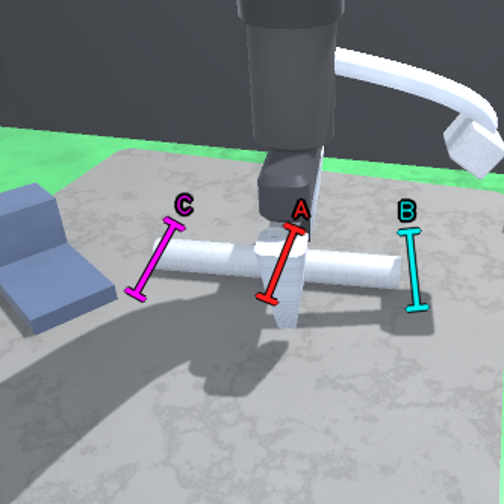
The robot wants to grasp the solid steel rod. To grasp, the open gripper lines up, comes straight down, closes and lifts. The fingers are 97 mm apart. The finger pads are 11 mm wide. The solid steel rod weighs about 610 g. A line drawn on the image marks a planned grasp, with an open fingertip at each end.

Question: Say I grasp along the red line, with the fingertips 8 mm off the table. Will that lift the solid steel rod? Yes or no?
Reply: Yes
